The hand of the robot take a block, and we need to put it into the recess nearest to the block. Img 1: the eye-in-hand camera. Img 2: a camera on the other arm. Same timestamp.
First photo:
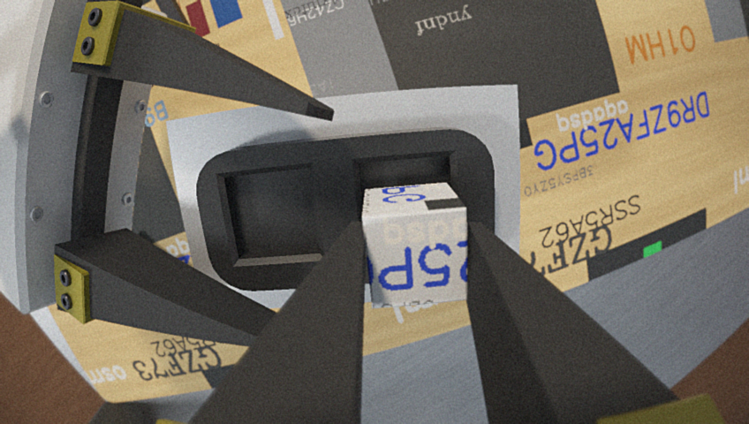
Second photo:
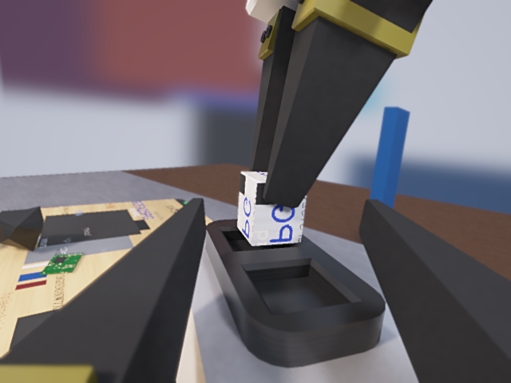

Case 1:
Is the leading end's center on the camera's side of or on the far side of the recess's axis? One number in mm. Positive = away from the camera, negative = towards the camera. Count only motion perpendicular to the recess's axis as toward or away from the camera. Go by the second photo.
1.7
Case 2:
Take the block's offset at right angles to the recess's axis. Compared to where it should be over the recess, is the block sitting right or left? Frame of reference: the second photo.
right
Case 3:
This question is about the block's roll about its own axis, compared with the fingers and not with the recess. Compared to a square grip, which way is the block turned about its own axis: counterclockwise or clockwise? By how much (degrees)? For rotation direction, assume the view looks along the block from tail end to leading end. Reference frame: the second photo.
5° counterclockwise
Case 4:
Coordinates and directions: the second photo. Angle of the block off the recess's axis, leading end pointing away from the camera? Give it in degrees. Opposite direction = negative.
1
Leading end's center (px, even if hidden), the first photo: [408, 224]
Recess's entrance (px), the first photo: [408, 205]
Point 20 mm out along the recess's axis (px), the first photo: [416, 228]
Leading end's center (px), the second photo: [267, 235]
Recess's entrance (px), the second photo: [255, 236]
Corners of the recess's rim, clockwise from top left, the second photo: [222, 227], [271, 225], [293, 245], [235, 249]
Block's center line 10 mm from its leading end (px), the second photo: [269, 213]
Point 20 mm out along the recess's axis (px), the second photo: [259, 190]
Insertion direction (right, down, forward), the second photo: [-0.07, 0.98, 0.21]
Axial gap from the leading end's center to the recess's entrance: 0.3 mm
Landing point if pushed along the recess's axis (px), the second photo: [267, 235]
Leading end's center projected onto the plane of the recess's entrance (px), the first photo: [408, 223]
